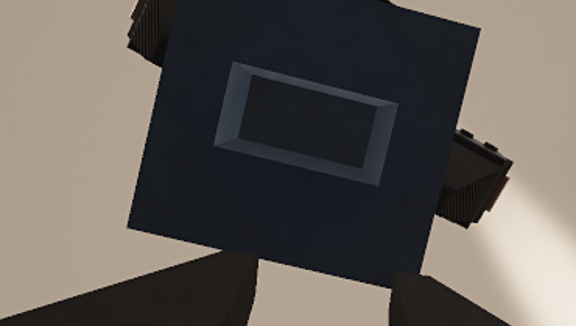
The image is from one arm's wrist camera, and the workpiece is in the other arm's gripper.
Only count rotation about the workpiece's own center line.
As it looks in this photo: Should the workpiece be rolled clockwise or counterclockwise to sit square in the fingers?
Clockwise
